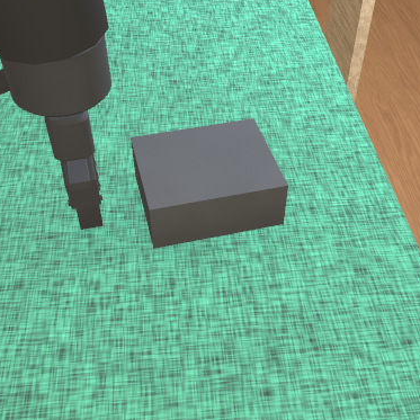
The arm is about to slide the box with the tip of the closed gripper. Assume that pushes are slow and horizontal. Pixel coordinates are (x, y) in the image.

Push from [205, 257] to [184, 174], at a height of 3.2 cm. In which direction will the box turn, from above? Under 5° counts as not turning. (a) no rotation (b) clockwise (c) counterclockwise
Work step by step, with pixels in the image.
In the image, it goes mostly up.
The center of mass is at [206, 180]. Projected to the push's height, it's at [206, 170].
The push's line passes left of the center of mass.
Pushing up, left of the center of mass, turns it clockwise.
Answer: b
